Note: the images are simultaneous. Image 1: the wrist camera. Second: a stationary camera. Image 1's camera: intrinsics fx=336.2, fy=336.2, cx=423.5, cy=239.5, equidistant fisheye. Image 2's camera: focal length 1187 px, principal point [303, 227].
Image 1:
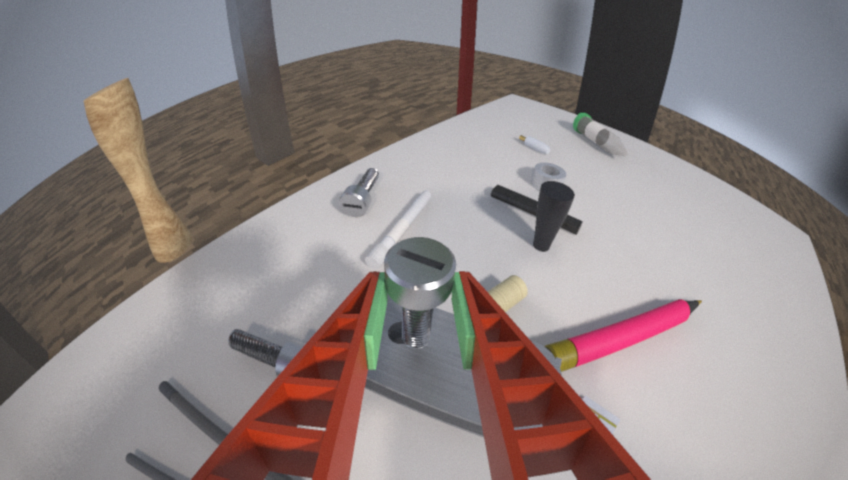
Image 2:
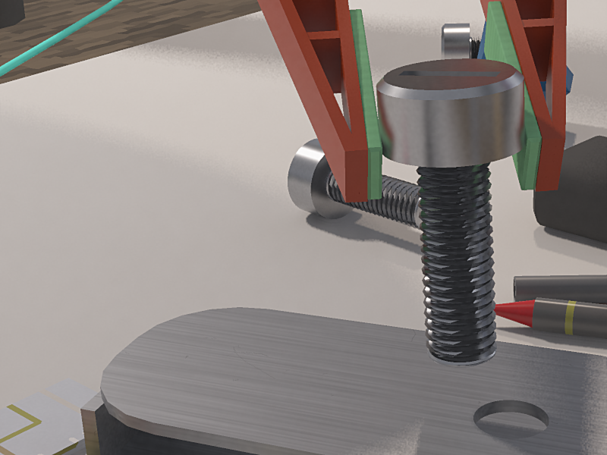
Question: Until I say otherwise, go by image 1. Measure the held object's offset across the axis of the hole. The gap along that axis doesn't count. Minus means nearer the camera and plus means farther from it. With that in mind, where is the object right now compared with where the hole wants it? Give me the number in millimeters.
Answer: -8.2 mm
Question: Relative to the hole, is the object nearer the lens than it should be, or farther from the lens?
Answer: Nearer
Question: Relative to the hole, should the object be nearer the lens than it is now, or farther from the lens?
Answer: Farther
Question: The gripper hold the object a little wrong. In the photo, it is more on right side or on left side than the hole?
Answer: Right side
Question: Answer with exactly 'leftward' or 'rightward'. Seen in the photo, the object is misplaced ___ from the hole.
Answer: rightward
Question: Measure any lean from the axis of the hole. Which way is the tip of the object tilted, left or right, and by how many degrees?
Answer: Left, 2 degrees
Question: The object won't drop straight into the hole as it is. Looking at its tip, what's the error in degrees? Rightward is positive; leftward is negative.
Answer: -2°
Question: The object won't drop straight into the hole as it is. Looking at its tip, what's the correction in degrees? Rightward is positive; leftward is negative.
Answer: +2°
